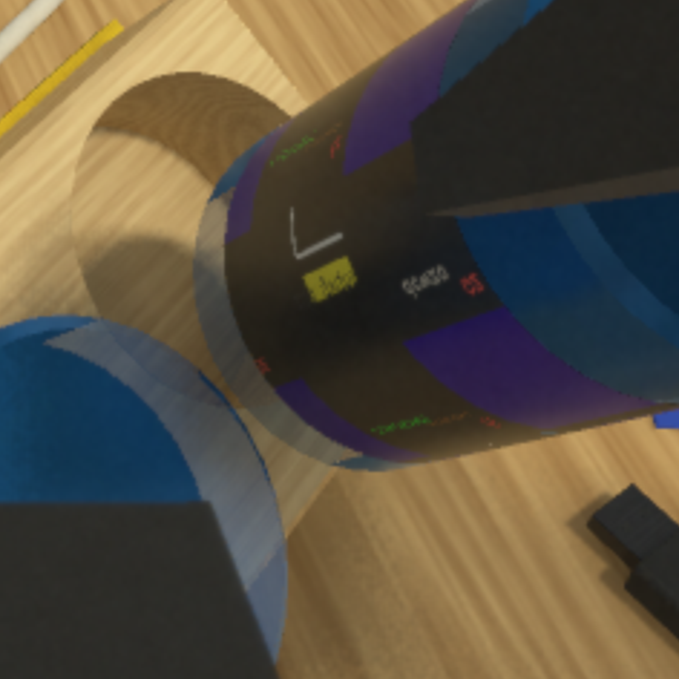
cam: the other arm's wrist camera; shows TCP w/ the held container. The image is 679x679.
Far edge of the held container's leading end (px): (474, 241)
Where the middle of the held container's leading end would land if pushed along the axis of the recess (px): (254, 325)
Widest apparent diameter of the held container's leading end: 333 px
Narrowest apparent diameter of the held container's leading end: 279 px
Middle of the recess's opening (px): (221, 235)
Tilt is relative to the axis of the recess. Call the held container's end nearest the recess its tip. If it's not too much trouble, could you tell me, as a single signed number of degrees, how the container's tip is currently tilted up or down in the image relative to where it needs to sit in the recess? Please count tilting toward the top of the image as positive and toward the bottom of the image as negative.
-3°
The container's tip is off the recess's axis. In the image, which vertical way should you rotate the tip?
Up
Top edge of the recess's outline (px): (158, 76)
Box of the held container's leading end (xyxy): [200, 136, 492, 458]
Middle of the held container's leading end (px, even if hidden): (350, 293)
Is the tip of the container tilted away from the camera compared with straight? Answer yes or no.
yes
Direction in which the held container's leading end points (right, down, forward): [-0.32, 0.30, 0.90]
